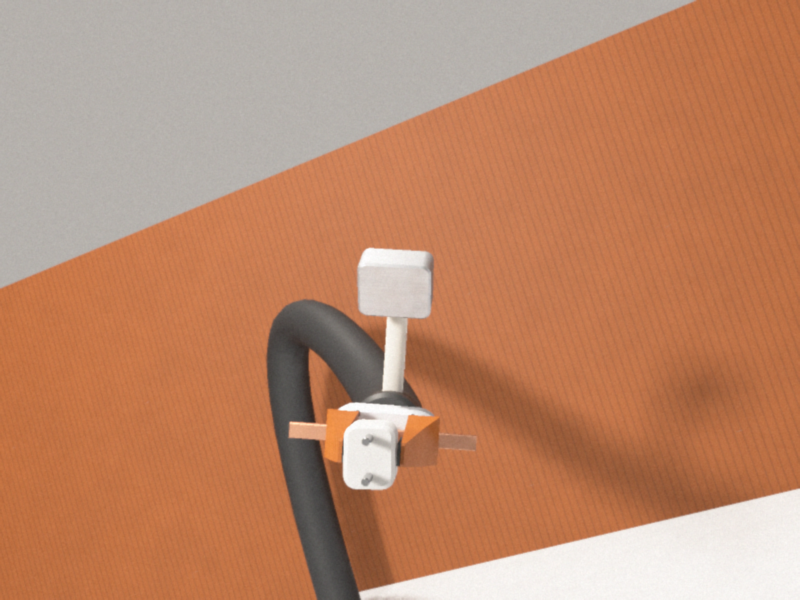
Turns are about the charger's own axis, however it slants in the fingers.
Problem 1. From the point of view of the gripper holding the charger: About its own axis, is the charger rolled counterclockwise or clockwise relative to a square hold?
Clockwise
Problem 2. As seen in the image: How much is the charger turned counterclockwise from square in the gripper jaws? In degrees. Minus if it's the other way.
+3
